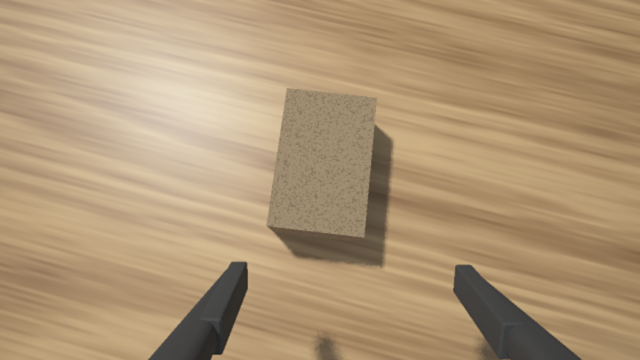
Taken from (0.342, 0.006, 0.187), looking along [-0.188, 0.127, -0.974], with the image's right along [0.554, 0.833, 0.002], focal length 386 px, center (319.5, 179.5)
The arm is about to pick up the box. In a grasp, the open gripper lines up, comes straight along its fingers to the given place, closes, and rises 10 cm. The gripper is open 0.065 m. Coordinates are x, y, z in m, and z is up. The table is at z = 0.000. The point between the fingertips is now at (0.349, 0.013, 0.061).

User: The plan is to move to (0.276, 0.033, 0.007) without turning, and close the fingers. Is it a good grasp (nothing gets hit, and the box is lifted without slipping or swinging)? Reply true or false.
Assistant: false
